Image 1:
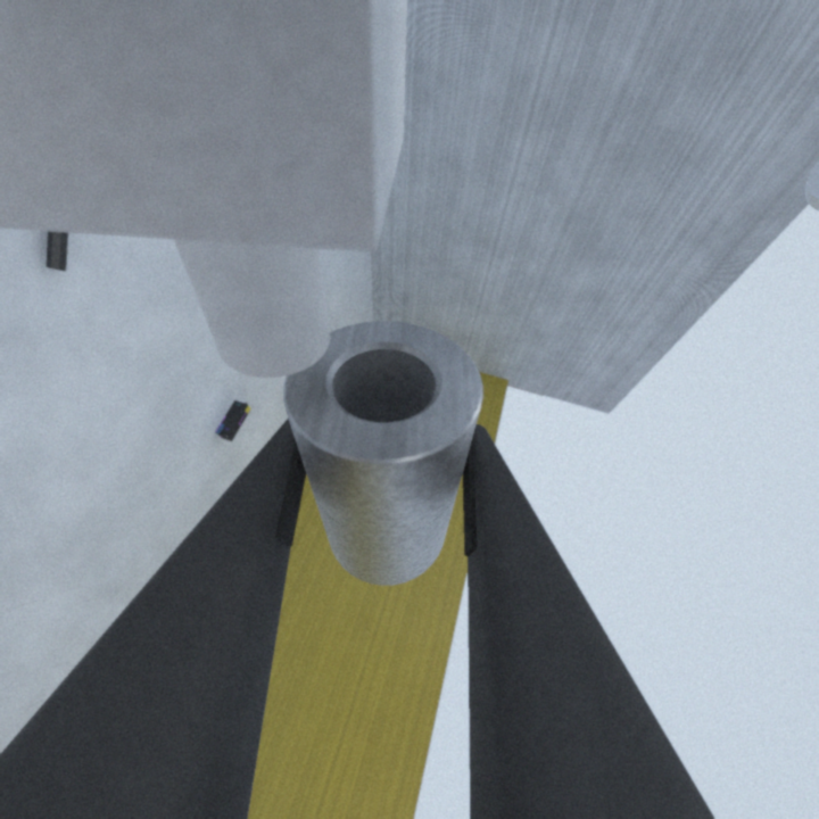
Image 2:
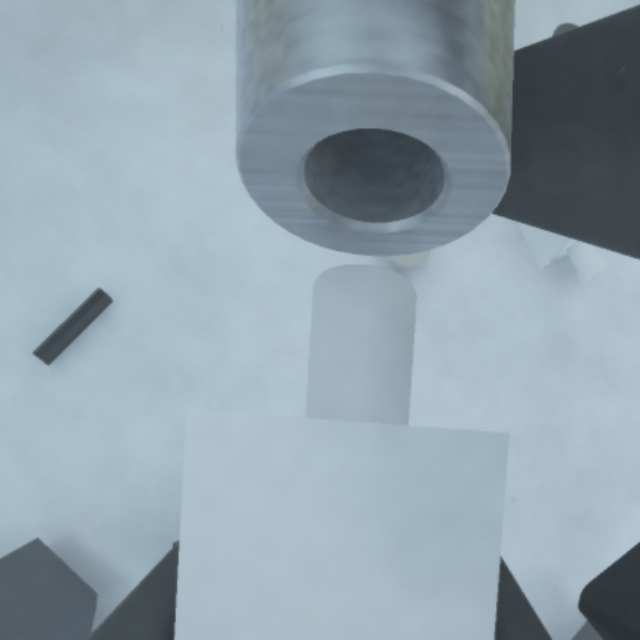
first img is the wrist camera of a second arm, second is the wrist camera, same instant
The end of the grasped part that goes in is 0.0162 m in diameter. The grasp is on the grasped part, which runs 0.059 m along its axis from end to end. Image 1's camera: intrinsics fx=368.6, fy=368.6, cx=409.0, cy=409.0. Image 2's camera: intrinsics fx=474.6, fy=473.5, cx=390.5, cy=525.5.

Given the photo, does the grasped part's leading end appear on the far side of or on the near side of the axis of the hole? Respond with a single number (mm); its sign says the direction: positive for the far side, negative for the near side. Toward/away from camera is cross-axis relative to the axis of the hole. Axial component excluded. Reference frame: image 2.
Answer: +17
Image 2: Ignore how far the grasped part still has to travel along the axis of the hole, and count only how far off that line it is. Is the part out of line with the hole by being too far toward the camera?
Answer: No
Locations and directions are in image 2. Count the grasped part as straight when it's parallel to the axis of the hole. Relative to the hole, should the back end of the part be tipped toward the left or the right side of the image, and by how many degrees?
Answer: Toward the right side, 3 degrees
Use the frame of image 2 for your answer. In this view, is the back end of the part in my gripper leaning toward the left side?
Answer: Yes
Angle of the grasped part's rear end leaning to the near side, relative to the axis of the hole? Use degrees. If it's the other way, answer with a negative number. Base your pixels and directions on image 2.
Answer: 0
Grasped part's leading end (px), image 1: (277, 344)
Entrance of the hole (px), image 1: (384, 378)
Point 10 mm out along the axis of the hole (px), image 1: (383, 327)
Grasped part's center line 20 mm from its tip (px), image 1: (240, 202)
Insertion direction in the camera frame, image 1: [-0.04, 0.66, 0.75]
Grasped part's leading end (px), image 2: (365, 289)
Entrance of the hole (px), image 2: (374, 189)
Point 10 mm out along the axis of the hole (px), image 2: (373, 273)
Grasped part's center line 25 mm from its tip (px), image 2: (355, 450)
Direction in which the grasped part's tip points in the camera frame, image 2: [0.07, -1.00, -0.04]
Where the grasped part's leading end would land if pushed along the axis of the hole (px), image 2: (366, 259)
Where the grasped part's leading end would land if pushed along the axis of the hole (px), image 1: (283, 367)
